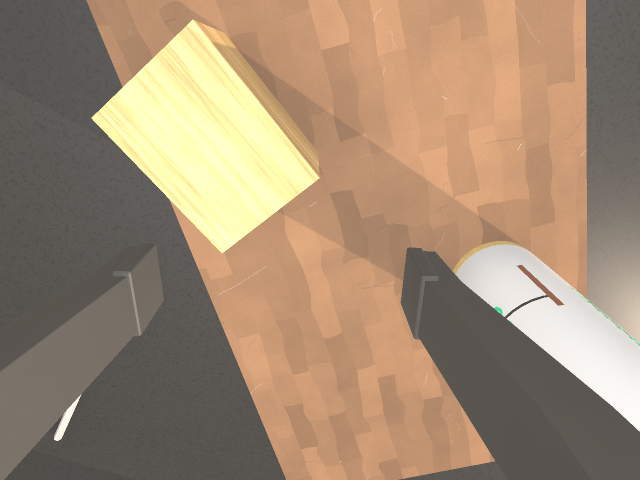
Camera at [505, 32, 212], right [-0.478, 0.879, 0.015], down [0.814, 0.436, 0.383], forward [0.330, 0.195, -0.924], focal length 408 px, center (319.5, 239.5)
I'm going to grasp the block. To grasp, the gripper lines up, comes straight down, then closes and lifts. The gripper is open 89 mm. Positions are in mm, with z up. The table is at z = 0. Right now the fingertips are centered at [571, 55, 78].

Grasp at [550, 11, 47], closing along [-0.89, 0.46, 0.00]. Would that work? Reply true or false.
true
